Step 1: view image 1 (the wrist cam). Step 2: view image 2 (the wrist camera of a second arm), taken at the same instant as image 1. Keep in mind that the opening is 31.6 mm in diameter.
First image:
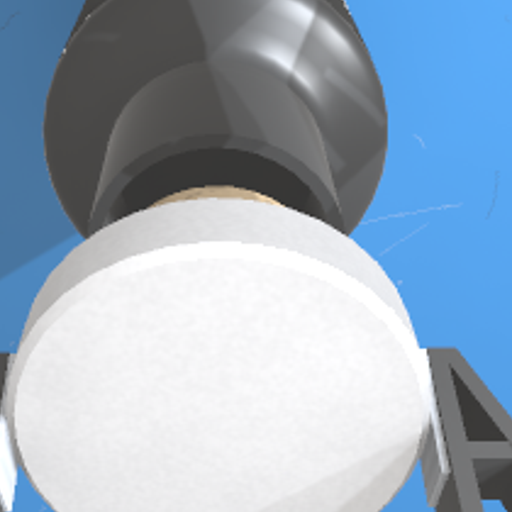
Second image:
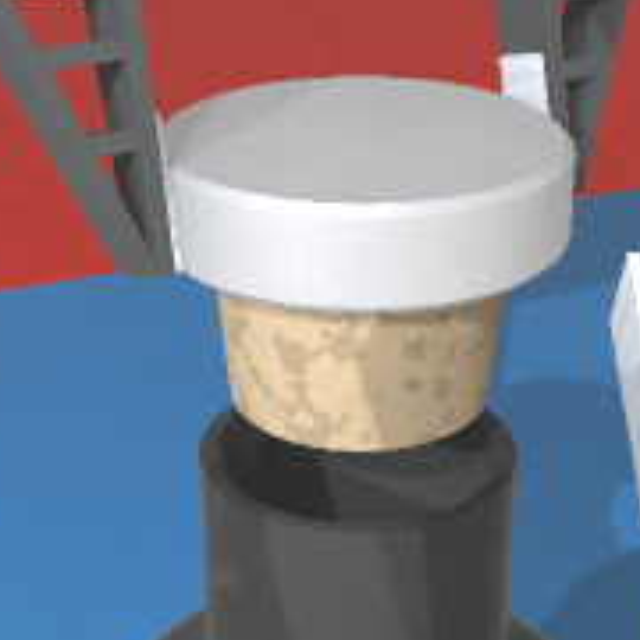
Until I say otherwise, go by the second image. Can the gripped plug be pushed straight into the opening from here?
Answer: Yes. It's lined up and straight, so push it straight in.
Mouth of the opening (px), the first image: (216, 259)
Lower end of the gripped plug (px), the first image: (216, 286)
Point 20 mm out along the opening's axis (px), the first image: (217, 344)
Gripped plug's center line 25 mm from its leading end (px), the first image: (218, 410)
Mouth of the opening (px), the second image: (357, 446)
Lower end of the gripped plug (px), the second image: (358, 387)
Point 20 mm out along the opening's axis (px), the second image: (359, 281)
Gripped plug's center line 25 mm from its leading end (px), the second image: (360, 170)
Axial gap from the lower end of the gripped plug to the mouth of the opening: 7 mm
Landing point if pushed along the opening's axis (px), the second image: (358, 447)
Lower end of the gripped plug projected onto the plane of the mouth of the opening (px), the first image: (216, 258)
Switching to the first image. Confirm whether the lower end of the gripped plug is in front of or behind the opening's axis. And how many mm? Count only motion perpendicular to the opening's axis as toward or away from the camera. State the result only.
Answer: 0 mm
